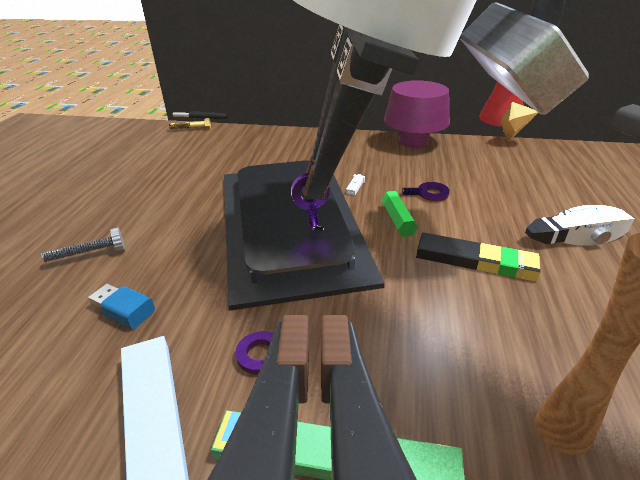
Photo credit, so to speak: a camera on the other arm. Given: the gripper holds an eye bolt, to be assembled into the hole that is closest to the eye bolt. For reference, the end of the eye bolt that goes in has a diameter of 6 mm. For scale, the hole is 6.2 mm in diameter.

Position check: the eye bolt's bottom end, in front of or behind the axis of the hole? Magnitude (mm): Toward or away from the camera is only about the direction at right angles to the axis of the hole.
Behind, 3.9 mm
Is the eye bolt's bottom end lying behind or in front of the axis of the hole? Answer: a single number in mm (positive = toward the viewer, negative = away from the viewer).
-3.9
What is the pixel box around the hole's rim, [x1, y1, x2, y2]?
[312, 226, 323, 232]
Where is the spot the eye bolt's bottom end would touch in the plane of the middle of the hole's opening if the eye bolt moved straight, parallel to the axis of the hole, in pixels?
[314, 225]
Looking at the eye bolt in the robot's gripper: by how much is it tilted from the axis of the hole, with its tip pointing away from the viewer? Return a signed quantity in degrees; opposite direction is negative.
-2.6
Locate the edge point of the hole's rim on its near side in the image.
[318, 232]
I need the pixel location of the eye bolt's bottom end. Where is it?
[314, 224]
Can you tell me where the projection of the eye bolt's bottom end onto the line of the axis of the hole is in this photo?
[318, 228]
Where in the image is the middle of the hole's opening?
[318, 229]
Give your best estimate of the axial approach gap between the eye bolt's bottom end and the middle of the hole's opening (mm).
0.6 mm
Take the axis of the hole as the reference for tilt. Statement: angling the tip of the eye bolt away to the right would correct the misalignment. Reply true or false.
false
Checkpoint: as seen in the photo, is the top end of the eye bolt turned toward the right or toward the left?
left
